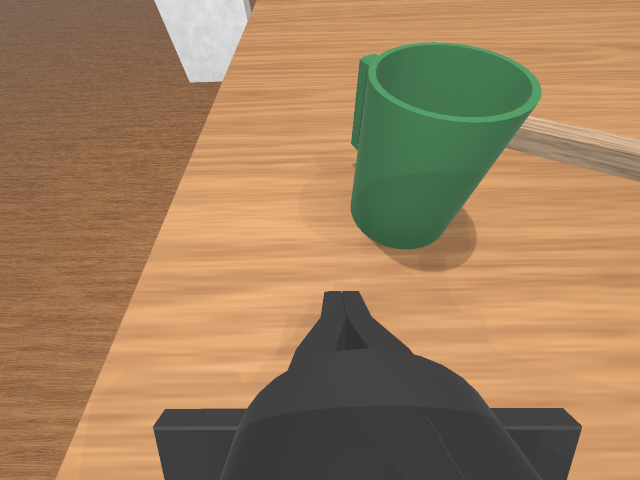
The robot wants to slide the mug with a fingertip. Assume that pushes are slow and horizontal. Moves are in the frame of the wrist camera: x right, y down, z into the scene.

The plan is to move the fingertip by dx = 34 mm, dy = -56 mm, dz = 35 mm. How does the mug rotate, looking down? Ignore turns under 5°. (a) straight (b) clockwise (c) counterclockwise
a

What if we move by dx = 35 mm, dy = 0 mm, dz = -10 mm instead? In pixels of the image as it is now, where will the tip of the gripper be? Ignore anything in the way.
(409, 312)

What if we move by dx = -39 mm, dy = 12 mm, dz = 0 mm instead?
(274, 328)

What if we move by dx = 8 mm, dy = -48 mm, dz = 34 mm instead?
(348, 227)

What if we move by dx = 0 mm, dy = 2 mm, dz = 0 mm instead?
(341, 312)

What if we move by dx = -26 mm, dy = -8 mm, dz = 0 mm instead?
(295, 294)
